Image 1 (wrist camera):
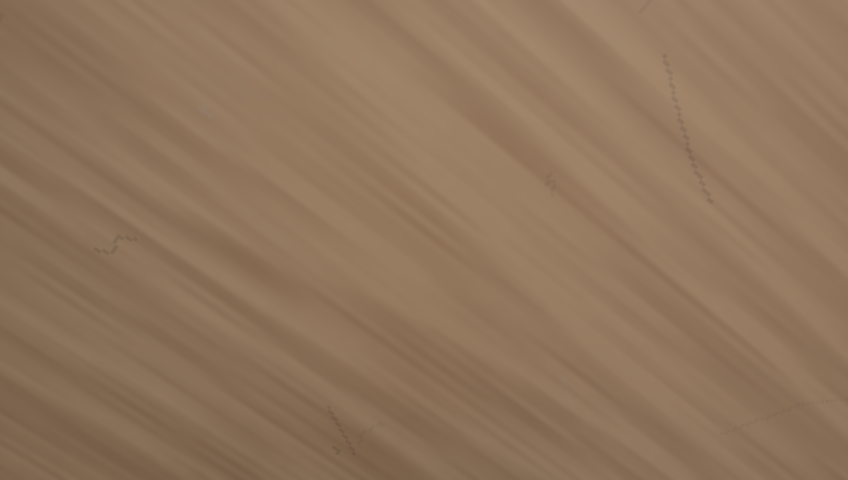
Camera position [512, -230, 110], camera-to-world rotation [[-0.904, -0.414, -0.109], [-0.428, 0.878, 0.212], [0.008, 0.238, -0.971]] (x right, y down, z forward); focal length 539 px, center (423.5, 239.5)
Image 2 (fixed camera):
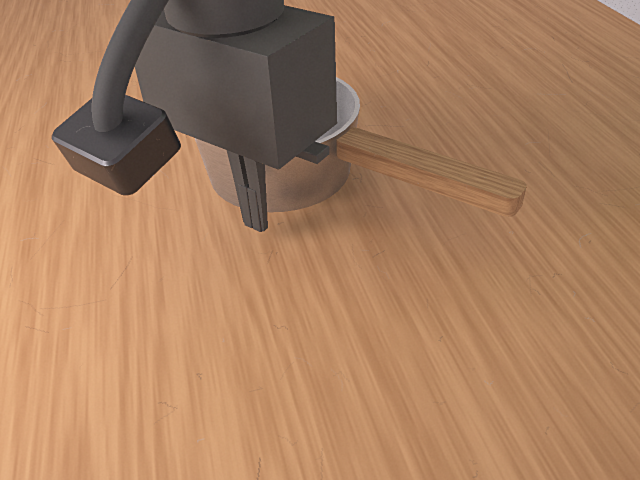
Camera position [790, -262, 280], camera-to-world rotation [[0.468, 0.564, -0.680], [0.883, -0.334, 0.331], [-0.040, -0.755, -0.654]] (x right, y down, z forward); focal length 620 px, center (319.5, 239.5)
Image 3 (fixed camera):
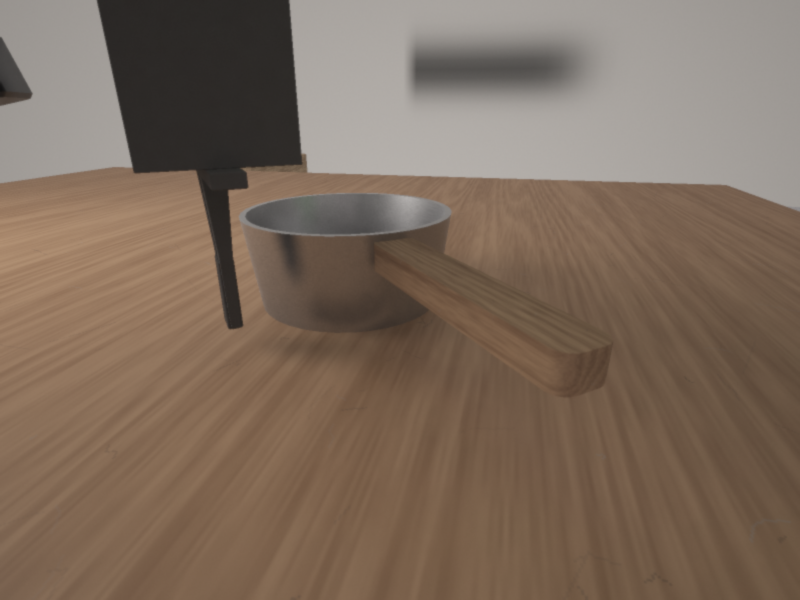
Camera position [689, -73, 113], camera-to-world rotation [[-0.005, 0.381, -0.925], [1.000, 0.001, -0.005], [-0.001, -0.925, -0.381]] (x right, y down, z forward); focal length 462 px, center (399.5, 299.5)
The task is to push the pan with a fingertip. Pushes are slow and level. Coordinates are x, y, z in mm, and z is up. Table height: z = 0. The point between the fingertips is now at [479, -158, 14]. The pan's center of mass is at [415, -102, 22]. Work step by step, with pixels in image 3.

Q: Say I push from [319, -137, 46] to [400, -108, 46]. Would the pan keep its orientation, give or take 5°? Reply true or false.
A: Center of mass: [355, 267]
Path: [321, 200] to [346, 223]
Looking along the push, its line passes 1 mm right of the center of mass.
That leaves almost no lever to turn it.
Answer: true
